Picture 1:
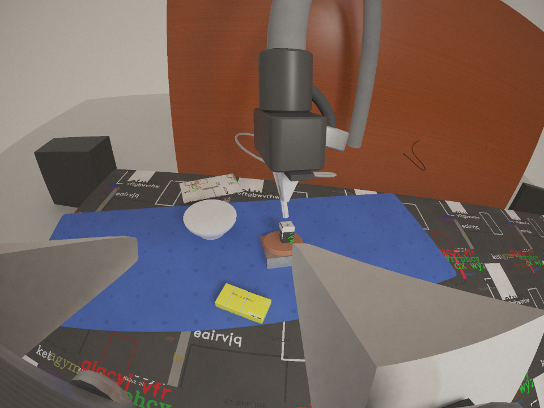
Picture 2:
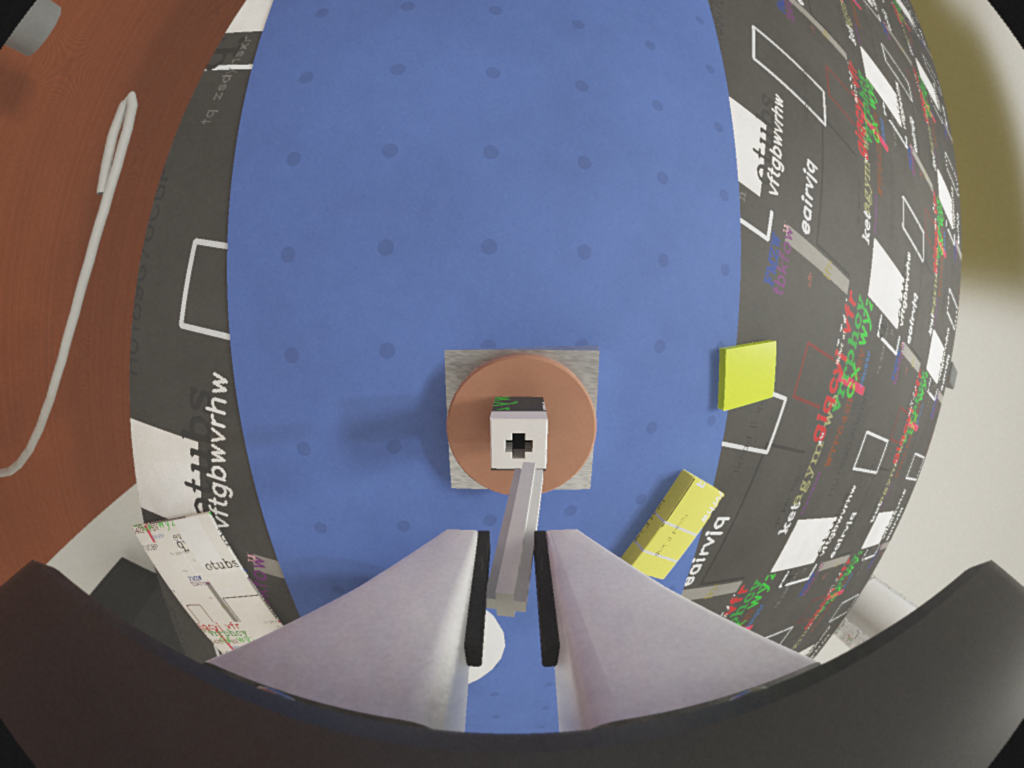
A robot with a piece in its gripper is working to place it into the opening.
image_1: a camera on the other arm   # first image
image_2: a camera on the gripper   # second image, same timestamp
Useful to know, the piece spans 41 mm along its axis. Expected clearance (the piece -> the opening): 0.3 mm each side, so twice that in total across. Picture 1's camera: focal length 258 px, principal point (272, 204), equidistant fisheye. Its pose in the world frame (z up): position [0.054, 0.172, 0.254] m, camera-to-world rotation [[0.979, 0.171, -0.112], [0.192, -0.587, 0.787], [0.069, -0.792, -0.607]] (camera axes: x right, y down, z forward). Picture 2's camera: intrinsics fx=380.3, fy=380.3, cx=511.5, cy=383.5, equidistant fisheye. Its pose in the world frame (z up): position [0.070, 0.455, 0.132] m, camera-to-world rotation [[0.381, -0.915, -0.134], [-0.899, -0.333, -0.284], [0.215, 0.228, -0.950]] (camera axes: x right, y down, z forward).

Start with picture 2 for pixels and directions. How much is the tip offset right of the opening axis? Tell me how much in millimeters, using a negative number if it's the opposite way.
2.7
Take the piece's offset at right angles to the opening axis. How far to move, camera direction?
2.8 mm toward the camera.
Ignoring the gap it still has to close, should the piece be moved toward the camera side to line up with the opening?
Yes
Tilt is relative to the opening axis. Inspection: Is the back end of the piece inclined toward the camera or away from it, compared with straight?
The back end is inclined 8° away from the camera.
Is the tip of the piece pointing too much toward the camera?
Yes
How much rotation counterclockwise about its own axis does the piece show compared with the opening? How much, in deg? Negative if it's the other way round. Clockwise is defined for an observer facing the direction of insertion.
0
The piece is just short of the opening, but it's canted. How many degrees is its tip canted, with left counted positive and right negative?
-7°
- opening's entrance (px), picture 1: (286, 224)
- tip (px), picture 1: (285, 217)
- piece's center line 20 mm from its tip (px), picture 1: (283, 202)
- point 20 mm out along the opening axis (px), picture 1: (287, 210)
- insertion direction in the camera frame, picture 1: [-0.02, 0.91, 0.41]
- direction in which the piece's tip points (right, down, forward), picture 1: [0.14, 0.93, 0.33]
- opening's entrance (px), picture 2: (518, 446)
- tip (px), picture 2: (529, 473)
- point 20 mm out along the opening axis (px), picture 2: (518, 479)
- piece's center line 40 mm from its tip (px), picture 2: (505, 602)
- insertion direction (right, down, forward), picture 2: [0.02, -0.23, 0.97]
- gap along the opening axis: 11.7 mm
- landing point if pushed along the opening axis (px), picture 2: (528, 455)
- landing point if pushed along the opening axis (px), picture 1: (285, 225)
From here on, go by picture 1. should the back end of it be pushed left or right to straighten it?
right
